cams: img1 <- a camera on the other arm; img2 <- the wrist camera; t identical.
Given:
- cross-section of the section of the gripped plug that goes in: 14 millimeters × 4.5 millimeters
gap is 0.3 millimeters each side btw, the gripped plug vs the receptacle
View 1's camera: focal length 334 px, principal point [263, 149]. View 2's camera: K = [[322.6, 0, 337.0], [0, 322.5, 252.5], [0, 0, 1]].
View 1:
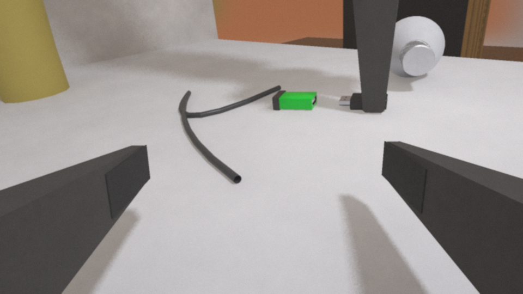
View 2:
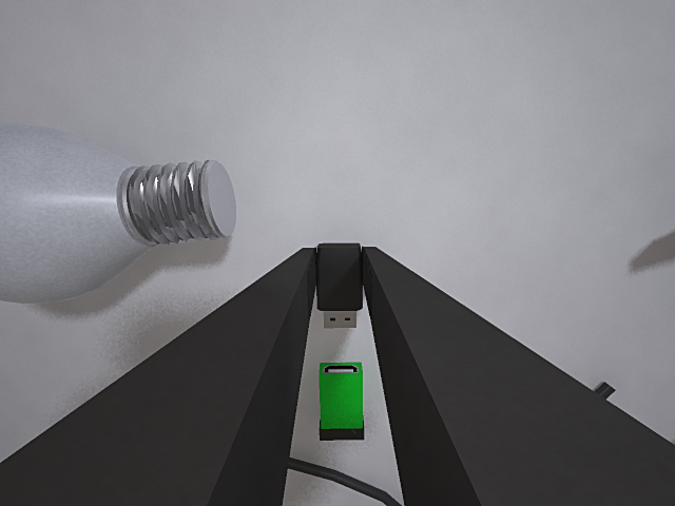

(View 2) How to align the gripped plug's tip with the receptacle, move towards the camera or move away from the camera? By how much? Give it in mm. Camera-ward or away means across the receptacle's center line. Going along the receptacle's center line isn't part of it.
0 mm
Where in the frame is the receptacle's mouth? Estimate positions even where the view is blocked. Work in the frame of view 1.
[314, 100]
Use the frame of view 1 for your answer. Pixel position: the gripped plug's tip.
[340, 101]
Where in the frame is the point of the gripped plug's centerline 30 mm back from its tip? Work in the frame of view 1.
[378, 101]
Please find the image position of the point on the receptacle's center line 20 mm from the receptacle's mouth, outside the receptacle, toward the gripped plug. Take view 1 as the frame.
[338, 101]
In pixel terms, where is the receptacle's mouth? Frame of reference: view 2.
[340, 368]
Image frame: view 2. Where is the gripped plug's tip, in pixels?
[340, 325]
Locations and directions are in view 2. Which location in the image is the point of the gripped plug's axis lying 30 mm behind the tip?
[339, 259]
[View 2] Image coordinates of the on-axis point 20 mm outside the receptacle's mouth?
[340, 328]
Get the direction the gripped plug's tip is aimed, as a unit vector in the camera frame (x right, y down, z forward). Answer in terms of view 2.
[0.01, 0.97, 0.26]
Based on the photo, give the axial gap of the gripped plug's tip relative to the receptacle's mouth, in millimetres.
21 mm
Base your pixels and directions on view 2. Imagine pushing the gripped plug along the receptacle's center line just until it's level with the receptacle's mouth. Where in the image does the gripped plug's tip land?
[340, 368]
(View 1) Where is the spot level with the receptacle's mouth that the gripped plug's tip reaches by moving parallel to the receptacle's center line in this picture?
[314, 100]
